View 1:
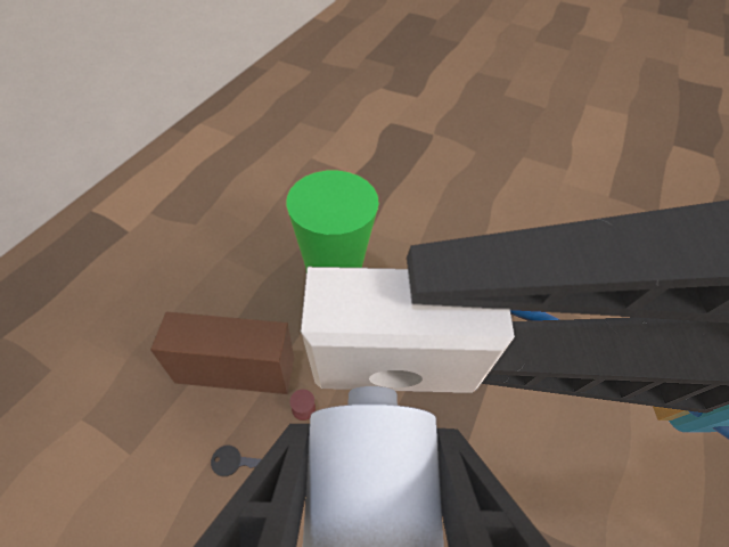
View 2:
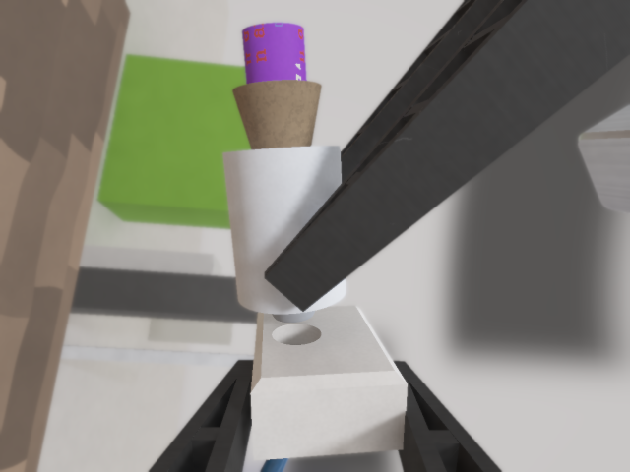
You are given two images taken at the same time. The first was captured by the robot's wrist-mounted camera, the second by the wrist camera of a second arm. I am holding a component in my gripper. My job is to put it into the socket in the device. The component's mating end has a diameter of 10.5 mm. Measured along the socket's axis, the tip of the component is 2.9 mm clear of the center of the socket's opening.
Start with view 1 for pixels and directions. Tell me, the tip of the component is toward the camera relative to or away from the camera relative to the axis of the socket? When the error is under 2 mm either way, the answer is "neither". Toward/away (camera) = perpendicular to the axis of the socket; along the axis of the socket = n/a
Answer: neither
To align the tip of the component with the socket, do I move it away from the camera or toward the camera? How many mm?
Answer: 0 mm
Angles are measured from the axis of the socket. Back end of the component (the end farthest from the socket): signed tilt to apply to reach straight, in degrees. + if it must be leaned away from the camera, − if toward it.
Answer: -3°
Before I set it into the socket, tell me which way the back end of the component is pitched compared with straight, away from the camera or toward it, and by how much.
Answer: Away from the camera by 3°
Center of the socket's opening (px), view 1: (395, 379)
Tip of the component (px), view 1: (372, 392)
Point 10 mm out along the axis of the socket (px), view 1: (396, 426)
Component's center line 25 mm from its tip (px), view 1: (372, 524)
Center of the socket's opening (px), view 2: (296, 333)
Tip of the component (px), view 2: (293, 314)
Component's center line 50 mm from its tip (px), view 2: (278, 99)
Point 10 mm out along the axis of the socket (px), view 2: (296, 293)
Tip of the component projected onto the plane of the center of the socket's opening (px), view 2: (293, 325)
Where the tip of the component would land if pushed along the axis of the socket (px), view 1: (372, 379)
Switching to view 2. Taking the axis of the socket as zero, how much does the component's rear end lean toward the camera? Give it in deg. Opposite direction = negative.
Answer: 1
